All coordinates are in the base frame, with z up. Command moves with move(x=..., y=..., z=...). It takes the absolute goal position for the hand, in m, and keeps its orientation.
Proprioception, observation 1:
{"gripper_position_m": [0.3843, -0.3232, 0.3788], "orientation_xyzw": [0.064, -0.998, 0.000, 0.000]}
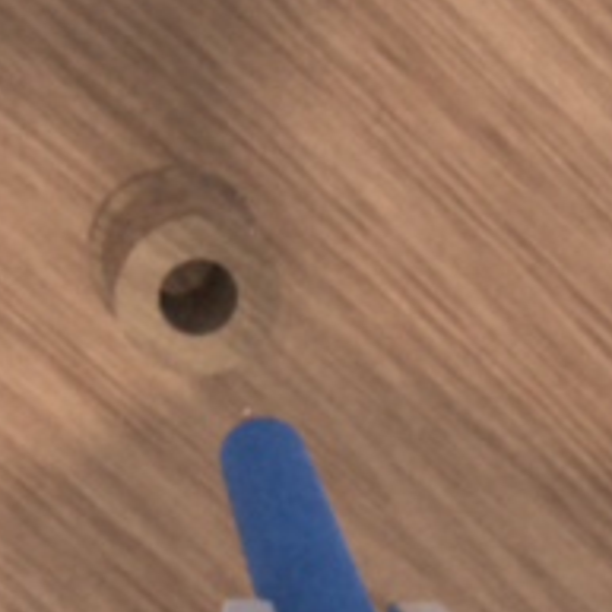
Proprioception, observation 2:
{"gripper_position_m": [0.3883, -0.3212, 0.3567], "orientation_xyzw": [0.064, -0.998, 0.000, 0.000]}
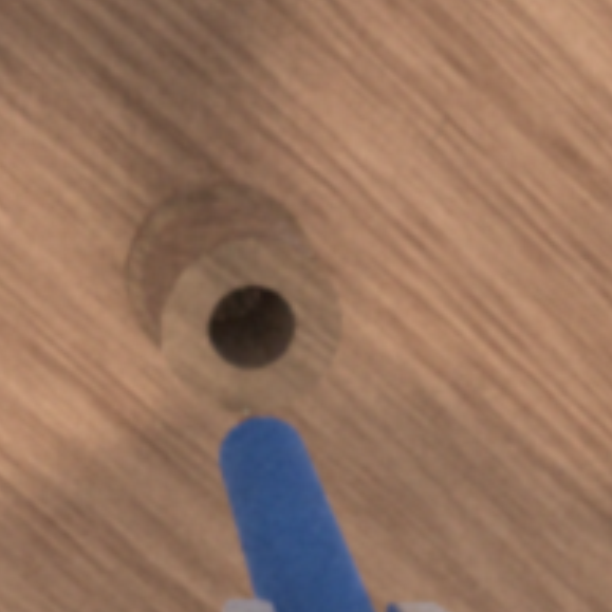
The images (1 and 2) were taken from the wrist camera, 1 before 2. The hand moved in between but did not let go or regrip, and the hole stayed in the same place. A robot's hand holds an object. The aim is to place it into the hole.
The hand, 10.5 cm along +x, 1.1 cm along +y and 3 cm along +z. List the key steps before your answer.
Now at [0.3883, -0.3212, 0.3567]
Move by [0.1050, 0.0110, 0.0300]
x: 0.3883 + 0.1050 = 0.4933
y: -0.3212 + 0.0110 = -0.3102
z: 0.3567 + 0.0300 = 0.3867
=> move(x=0.4933, y=-0.3102, z=0.3867)
